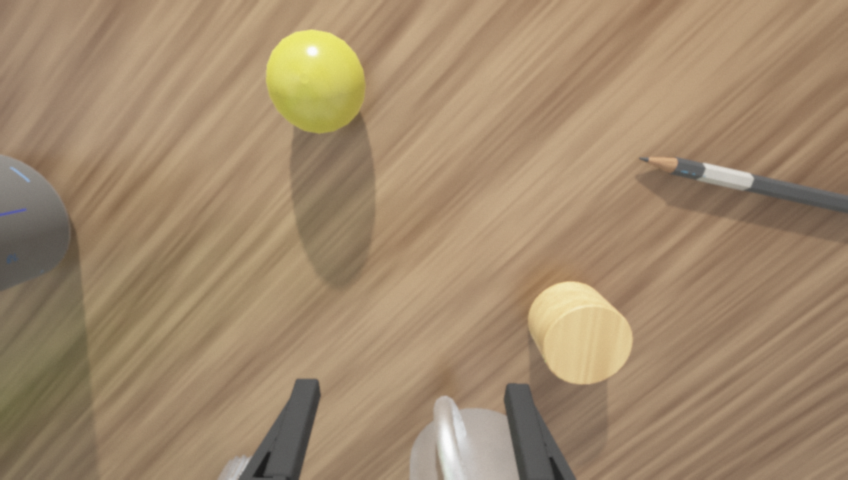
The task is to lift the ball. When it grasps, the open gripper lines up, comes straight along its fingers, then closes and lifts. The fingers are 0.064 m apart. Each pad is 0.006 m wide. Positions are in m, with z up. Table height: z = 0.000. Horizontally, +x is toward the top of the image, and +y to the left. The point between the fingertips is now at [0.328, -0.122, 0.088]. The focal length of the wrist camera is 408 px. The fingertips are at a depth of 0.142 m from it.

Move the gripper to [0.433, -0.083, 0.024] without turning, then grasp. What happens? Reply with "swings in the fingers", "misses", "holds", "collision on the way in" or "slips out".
holds

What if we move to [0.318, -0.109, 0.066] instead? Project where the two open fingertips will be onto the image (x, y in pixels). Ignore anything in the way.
[302, 374] and [460, 378]

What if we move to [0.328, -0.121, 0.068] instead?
[329, 355] and [491, 358]

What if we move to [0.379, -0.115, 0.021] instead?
[331, 205] and [466, 209]

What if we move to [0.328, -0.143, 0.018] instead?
[392, 302] and [516, 306]
